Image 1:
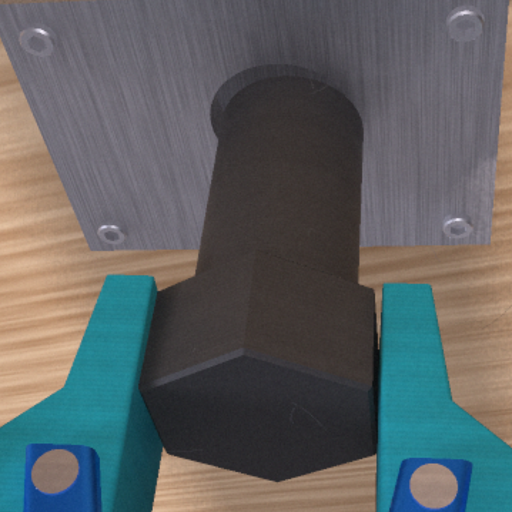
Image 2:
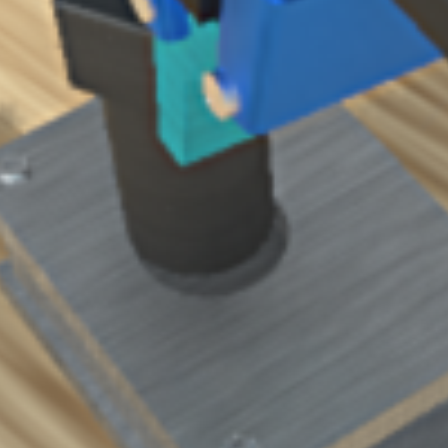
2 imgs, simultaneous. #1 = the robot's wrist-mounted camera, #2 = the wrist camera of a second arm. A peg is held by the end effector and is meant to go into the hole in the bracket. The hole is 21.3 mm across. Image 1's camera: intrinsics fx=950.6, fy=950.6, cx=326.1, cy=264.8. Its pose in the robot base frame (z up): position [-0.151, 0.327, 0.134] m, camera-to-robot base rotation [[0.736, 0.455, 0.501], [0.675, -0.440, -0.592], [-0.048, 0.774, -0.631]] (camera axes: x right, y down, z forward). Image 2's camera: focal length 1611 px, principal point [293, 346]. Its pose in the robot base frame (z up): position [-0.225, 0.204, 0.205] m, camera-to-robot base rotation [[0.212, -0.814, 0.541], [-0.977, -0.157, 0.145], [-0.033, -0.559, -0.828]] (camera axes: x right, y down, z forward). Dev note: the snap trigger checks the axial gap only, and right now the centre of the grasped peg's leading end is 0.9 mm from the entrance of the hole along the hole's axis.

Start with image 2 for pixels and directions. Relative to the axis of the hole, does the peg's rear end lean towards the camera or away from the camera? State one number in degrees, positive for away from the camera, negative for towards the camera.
0

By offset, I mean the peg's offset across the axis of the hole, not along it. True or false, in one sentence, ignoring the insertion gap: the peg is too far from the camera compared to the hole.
True, it is too far from the camera.

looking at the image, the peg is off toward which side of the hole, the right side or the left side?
the left side

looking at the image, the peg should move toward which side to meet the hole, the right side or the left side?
the right side

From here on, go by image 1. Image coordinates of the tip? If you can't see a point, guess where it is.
[293, 122]

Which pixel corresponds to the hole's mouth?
[282, 121]

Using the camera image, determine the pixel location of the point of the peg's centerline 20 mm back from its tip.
[282, 225]

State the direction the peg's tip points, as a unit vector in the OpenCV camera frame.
[0.05, -0.77, 0.63]

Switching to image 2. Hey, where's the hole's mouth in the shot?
[211, 234]

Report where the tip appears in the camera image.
[200, 224]

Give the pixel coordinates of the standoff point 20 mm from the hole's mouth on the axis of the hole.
[200, 137]

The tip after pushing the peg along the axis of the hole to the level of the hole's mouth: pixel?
[201, 228]

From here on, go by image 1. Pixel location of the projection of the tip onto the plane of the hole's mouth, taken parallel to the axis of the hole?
[293, 118]
